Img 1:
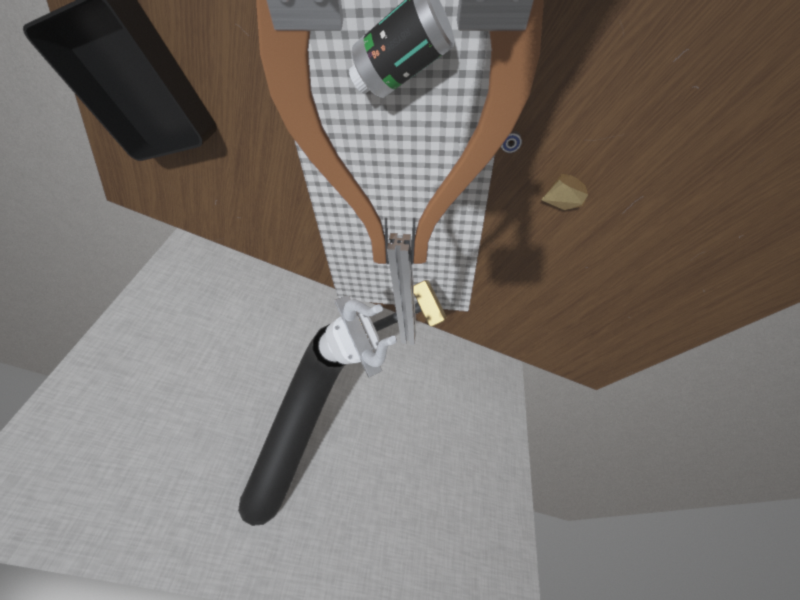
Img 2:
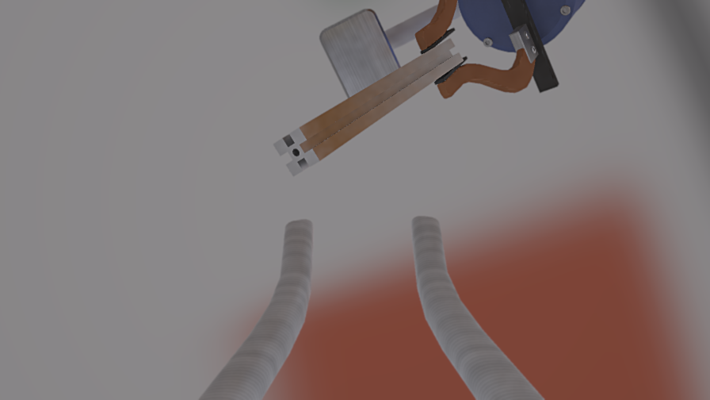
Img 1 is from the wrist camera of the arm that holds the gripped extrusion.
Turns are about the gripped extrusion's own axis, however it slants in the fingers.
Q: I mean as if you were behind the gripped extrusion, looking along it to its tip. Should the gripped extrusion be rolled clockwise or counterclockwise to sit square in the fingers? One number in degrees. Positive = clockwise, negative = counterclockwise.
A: -9
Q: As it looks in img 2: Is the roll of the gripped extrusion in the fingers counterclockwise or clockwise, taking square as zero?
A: counterclockwise
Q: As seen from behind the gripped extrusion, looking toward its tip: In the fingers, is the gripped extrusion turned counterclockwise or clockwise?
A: clockwise
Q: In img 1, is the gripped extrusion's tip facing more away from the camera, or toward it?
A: away
